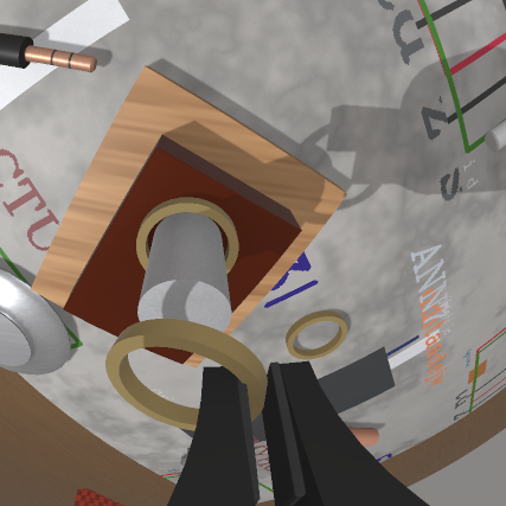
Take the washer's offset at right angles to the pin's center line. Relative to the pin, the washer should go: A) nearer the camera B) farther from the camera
A

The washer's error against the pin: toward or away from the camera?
Away

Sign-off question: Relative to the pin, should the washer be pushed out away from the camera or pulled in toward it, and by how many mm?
In toward the camera, 2.0 mm

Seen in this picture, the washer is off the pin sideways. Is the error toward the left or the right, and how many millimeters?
Toward the right, 1.3 mm

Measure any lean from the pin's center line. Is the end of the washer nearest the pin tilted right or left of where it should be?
right

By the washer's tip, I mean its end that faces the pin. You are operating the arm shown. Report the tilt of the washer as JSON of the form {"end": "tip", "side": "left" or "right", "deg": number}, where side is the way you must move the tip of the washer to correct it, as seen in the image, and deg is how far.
{"end": "tip", "side": "left", "deg": 15}
